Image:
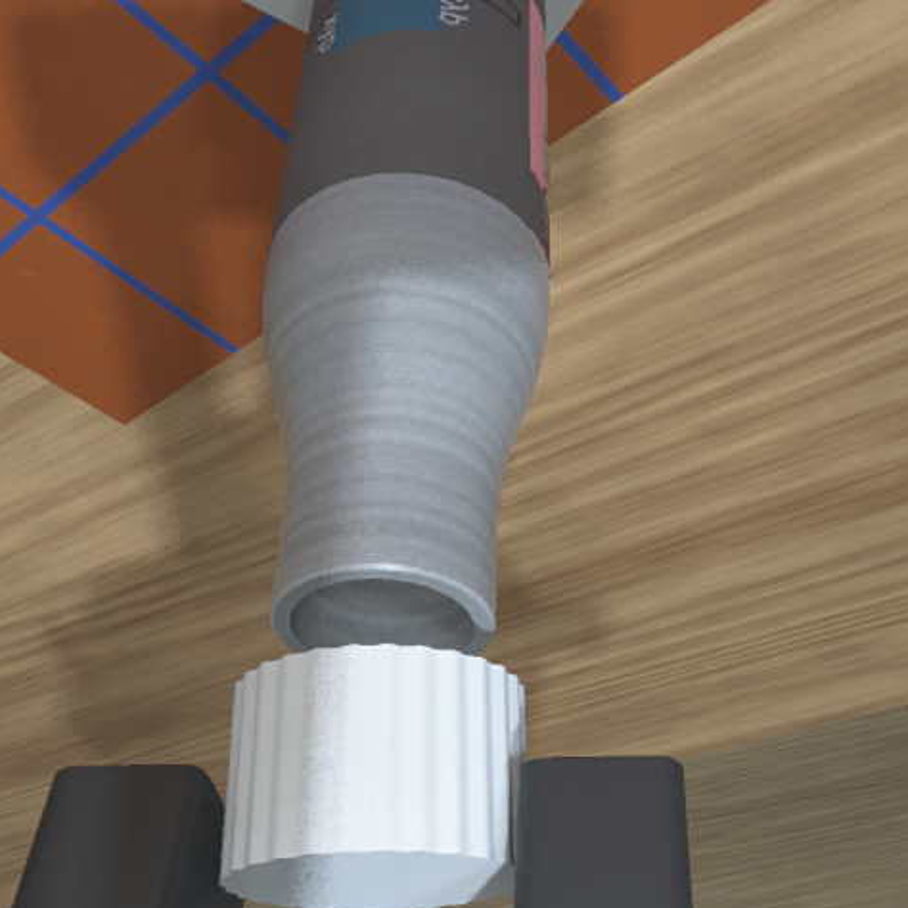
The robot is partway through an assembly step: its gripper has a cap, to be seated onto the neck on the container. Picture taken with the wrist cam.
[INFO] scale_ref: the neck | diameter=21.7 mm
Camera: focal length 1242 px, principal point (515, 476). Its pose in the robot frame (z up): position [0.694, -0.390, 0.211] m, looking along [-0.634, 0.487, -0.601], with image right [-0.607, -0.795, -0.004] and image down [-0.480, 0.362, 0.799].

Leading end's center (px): (380, 696)
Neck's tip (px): (382, 628)
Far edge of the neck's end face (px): (379, 678)
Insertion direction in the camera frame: [0.00, -0.80, 0.60]
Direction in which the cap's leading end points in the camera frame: [-0.03, -0.88, 0.48]
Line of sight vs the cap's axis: 71 degrees
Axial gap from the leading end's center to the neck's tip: 6.6 mm
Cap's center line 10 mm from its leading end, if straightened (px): (373, 797)
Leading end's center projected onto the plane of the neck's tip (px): (385, 634)
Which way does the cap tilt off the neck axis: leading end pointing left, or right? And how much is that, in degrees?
3 degrees left
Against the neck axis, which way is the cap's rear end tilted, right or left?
Right
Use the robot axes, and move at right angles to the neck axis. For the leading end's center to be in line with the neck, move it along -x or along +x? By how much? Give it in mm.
1.1 mm +x
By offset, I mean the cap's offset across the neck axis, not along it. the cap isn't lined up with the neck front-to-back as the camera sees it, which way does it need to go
forward, toward the camera
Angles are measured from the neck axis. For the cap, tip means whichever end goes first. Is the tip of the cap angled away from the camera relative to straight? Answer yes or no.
no
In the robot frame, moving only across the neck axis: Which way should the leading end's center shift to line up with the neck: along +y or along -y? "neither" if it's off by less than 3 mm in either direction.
neither
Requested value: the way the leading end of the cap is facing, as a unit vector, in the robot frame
[0.14, -0.06, -0.99]
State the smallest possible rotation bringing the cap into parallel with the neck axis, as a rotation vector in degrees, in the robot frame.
[3, 8, 0]
